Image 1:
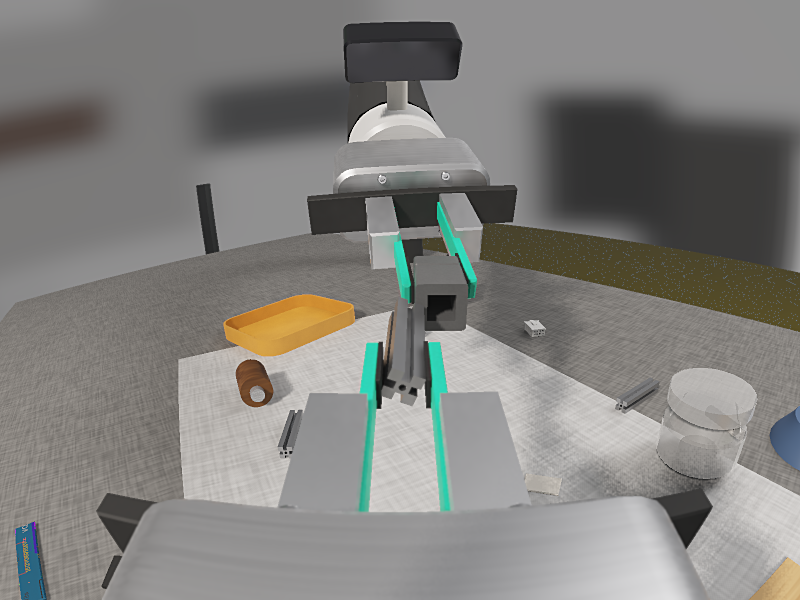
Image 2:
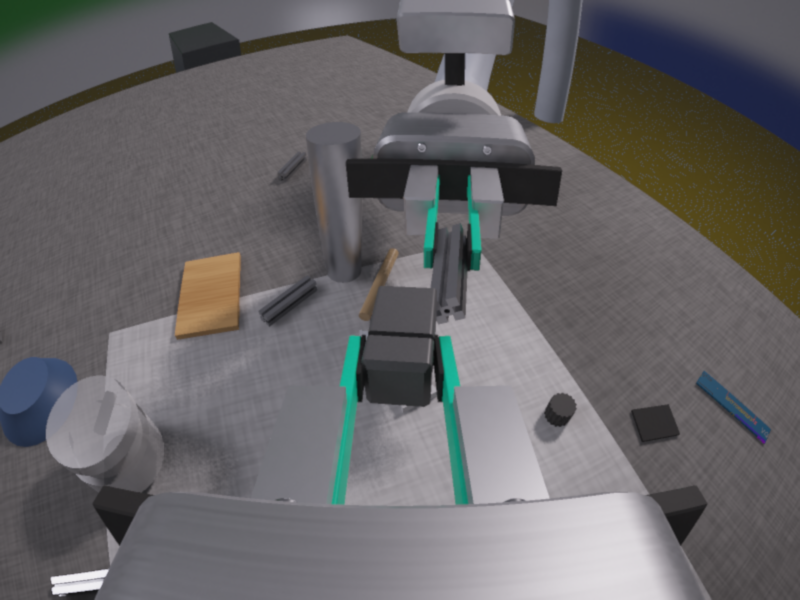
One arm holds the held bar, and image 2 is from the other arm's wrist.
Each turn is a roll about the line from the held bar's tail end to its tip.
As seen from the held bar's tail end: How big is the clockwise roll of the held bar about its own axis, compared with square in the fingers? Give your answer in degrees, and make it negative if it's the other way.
22
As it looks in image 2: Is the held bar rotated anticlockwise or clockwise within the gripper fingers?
Anticlockwise
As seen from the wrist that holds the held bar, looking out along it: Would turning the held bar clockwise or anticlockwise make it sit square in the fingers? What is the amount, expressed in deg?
22° anticlockwise
